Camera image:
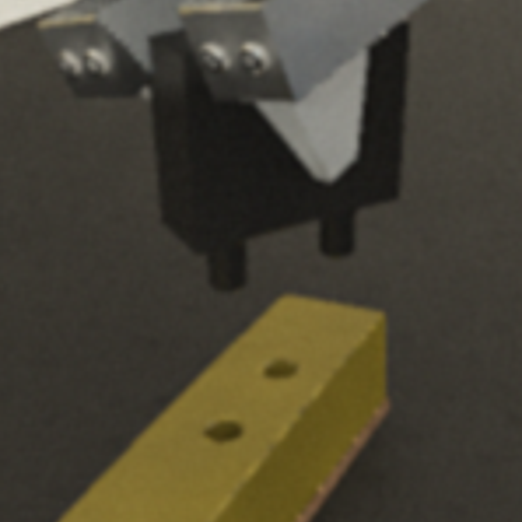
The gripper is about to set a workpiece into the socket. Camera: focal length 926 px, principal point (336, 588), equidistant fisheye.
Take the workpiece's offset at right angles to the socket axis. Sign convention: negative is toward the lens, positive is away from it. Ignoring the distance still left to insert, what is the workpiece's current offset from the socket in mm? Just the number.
2.7
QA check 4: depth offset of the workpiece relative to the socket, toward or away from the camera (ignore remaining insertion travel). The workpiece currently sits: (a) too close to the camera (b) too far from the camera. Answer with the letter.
b
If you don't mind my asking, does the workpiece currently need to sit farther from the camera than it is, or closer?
closer
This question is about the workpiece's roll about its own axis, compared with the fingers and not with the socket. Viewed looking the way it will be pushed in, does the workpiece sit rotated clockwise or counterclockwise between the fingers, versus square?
clockwise
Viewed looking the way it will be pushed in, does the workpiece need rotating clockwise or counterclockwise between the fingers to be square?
counterclockwise
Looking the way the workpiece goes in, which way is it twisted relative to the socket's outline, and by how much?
Clockwise, 33°
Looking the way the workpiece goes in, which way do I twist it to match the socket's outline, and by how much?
Counterclockwise, 33°
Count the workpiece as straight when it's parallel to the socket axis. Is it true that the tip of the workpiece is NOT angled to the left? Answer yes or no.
no
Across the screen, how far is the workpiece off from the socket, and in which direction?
9.0 mm to the right
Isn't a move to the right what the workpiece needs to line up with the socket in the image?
No
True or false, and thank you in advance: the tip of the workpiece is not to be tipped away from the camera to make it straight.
True
